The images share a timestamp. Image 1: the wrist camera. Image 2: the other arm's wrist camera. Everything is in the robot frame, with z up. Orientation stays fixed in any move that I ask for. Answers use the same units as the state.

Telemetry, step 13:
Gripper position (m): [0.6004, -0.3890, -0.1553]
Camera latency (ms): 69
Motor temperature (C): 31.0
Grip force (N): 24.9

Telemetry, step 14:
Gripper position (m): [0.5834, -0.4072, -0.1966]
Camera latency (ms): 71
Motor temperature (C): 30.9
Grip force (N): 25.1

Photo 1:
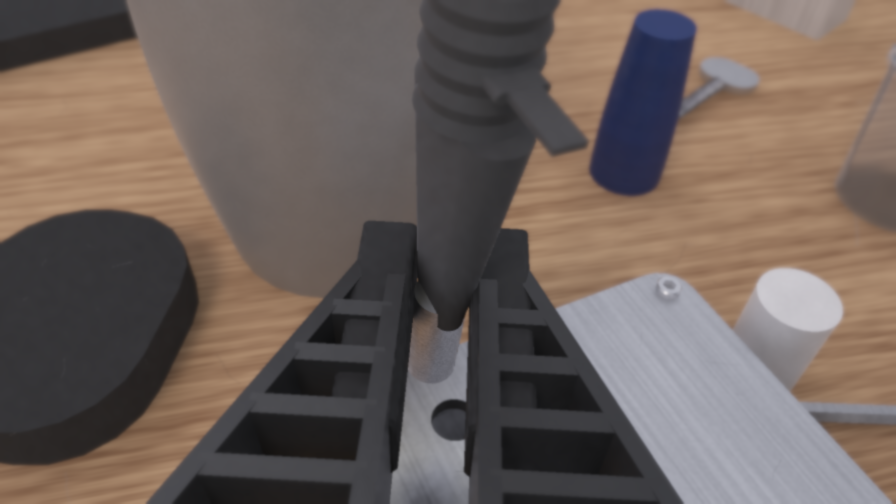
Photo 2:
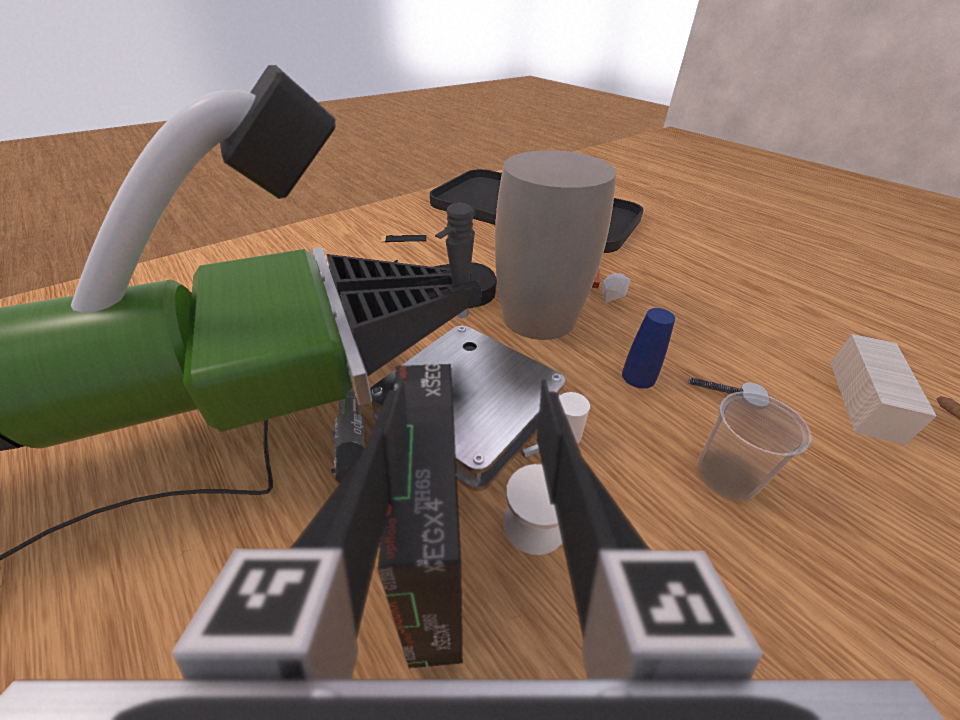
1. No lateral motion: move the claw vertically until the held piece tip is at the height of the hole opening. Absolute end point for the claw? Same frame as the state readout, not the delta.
[0.5834, -0.4072, -0.2187]
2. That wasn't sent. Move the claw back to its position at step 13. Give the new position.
[0.6004, -0.3890, -0.1553]
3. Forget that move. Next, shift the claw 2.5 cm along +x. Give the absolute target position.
[0.6084, -0.4072, -0.1966]
